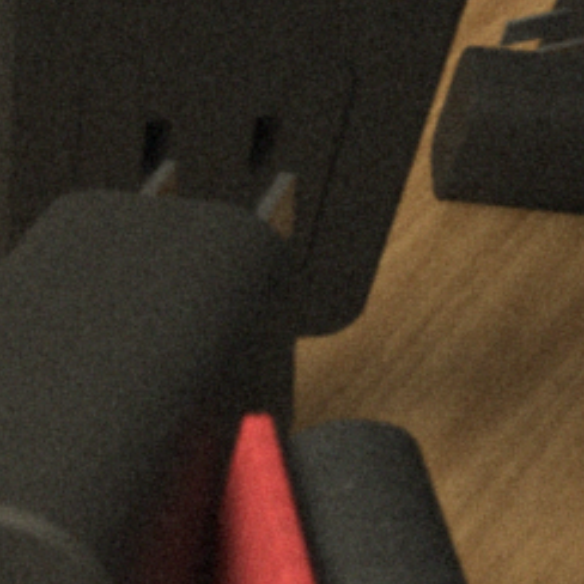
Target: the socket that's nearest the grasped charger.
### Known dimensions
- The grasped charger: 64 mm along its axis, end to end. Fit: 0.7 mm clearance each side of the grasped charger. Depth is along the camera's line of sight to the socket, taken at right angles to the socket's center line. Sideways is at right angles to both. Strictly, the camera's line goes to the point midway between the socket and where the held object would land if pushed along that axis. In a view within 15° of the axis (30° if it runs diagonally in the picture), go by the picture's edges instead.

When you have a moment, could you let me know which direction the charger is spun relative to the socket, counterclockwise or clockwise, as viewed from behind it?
Counterclockwise
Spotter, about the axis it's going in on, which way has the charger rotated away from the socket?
Counterclockwise
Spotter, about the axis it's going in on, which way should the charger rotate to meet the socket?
Clockwise
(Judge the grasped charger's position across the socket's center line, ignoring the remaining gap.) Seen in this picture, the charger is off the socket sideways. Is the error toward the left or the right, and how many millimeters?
Toward the right, 1 mm
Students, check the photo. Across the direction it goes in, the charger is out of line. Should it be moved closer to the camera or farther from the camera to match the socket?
Farther
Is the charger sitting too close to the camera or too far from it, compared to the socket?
Too close
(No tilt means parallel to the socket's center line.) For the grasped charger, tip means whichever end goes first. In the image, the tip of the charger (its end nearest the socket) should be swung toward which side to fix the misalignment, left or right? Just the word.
left
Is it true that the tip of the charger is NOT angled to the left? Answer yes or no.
yes
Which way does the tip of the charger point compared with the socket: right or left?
Right
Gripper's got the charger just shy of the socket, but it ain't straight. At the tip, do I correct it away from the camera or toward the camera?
Toward
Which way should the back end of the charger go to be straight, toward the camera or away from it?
Away from the camera, by 16°.
